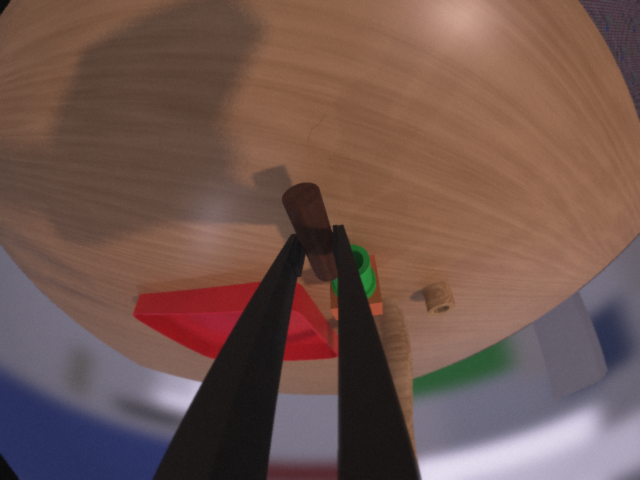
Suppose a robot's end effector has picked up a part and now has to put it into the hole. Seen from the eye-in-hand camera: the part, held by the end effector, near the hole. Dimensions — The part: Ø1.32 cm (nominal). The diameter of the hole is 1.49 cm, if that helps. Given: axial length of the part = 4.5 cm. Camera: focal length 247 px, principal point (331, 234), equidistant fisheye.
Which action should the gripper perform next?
Move the part 10.4 mm to the right and 5.6 mm further from the camera. Then push it straight in.
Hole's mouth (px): (348, 260)
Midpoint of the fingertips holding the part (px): (319, 237)
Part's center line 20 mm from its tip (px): (318, 242)
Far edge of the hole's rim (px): (344, 249)
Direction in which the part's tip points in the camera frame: [0.20, 0.65, 0.73]
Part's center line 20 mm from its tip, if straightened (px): (318, 242)
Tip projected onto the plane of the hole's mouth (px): (331, 276)
